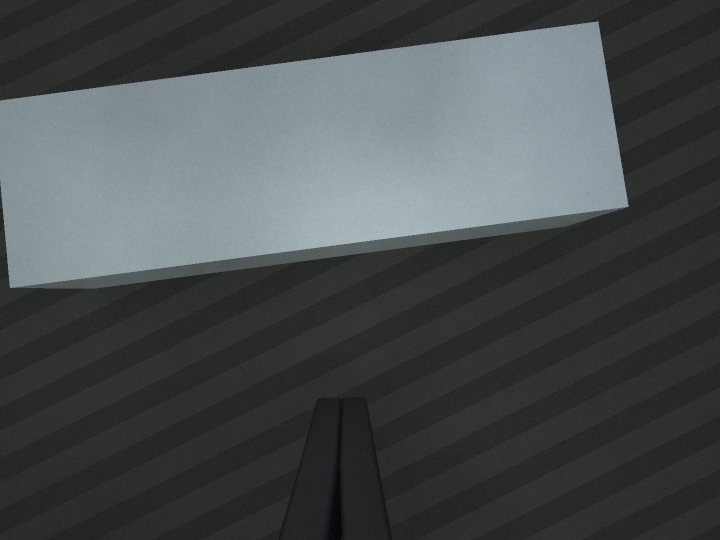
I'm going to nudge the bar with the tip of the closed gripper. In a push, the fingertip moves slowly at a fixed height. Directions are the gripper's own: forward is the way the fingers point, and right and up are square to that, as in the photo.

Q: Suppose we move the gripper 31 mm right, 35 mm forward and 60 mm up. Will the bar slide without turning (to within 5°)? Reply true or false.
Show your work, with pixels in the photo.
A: The push goes from (343, 430) to (462, 148).
In the photo, it goes mostly up.
The center of mass is at (314, 171).
The push's line passes right of the center of mass.
Pushing up, right of the center of mass, turns it counterclockwise.
Answer: false

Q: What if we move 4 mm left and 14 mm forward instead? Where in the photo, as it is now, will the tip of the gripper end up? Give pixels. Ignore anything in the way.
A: (330, 390)

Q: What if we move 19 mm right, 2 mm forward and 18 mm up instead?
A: (424, 367)
